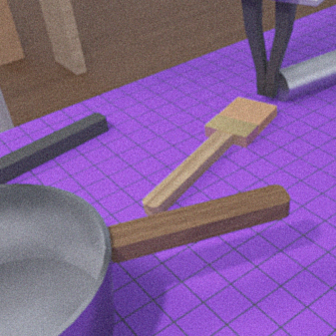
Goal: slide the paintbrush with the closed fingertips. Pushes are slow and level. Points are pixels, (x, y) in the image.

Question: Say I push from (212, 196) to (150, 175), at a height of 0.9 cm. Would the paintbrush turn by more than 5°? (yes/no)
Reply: yes
